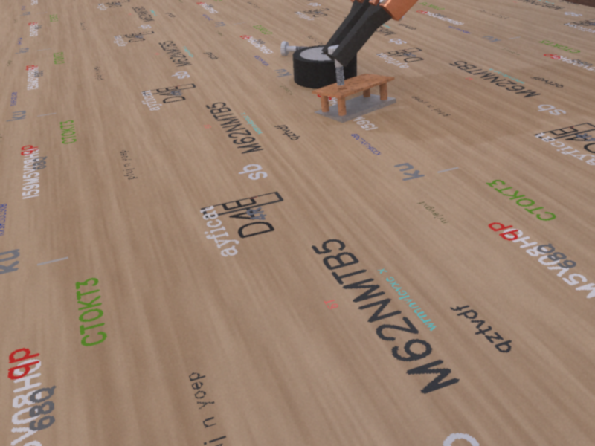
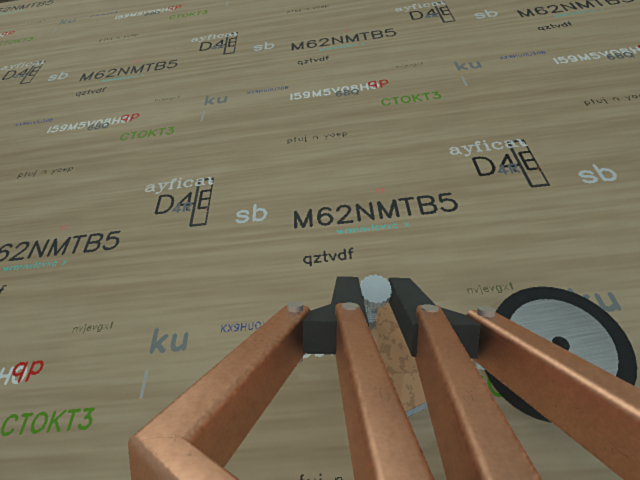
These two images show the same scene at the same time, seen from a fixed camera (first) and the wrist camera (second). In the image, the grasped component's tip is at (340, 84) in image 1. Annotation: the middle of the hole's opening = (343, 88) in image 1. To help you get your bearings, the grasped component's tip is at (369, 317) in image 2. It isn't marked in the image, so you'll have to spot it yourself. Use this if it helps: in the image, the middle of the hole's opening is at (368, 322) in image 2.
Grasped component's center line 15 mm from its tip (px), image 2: (373, 300)
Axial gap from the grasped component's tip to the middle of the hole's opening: 2.5 mm
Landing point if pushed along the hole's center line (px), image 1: (341, 88)
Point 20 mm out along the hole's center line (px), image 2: (373, 300)
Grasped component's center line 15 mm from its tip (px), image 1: (338, 61)
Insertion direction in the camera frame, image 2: [0.02, 0.61, 0.79]
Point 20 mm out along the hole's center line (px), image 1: (340, 57)
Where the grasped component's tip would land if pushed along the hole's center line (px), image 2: (369, 320)
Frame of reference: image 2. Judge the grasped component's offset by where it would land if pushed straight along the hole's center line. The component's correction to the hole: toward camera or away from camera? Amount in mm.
Toward camera, 1.3 mm.
